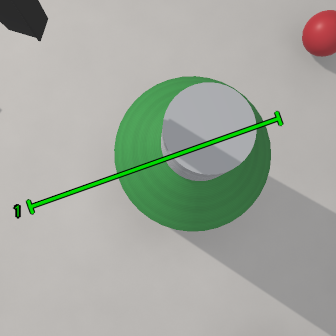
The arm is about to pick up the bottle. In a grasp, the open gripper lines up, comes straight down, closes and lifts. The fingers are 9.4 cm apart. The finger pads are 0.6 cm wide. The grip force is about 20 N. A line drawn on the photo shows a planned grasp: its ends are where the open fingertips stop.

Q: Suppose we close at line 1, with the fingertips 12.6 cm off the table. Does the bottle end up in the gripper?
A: Yes
